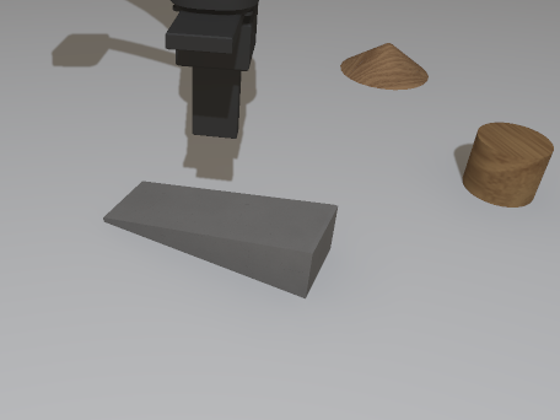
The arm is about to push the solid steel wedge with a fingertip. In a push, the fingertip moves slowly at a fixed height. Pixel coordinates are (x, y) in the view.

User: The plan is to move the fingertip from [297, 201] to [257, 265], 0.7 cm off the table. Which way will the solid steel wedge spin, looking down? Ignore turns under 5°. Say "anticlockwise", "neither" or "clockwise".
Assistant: clockwise

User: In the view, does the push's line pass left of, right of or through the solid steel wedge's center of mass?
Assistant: Right of it

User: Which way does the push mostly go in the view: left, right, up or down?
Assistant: down
